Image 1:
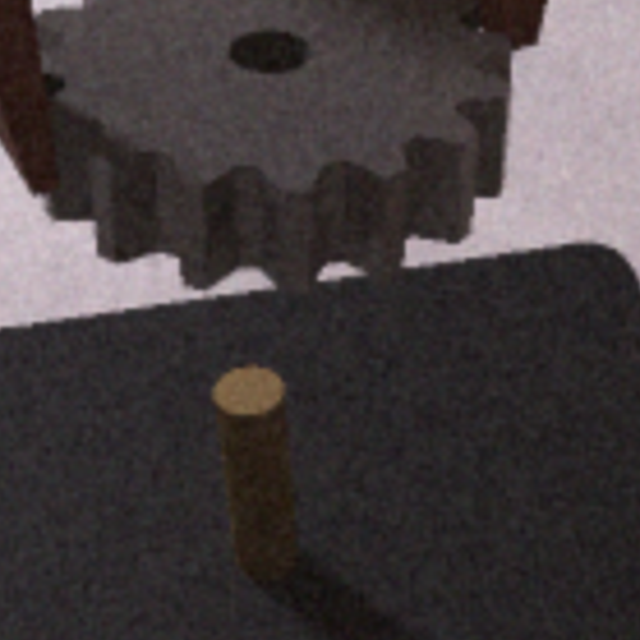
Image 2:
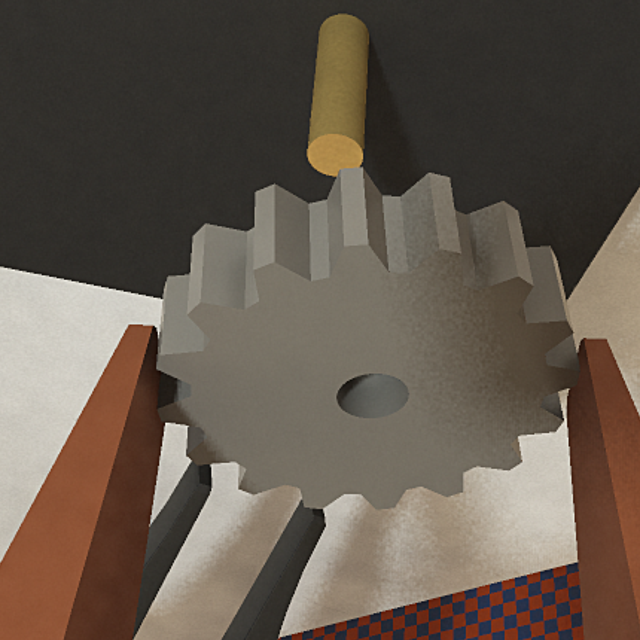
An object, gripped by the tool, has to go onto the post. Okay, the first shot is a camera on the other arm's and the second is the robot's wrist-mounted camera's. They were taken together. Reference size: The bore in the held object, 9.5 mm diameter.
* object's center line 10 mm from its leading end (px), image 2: (371, 376)
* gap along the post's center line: 35 mm
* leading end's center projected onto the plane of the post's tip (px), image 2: (374, 152)
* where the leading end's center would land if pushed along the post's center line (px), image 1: (290, 370)

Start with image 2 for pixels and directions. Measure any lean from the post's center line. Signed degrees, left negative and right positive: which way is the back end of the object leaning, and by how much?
+5°

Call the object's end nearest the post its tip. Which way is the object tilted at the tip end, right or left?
Left
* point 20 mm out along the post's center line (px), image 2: (328, 244)
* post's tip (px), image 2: (335, 155)
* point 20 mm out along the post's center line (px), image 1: (235, 272)
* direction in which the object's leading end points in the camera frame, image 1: [-0.05, 0.78, 0.62]
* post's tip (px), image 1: (248, 390)

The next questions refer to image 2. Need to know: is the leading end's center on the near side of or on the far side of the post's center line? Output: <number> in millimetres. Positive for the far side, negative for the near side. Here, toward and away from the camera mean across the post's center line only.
-1

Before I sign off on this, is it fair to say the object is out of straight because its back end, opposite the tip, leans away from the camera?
No

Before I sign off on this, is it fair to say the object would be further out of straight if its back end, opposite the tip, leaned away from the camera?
No
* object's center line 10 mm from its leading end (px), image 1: (270, 77)
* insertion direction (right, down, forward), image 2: [-0.03, -0.77, 0.64]
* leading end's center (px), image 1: (271, 151)
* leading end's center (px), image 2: (367, 321)

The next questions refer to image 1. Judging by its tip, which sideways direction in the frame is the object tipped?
Left

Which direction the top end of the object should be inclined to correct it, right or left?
It should be inclined to the left.

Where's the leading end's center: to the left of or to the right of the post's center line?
right

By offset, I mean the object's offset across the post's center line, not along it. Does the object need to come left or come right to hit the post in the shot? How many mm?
Left, 6 mm
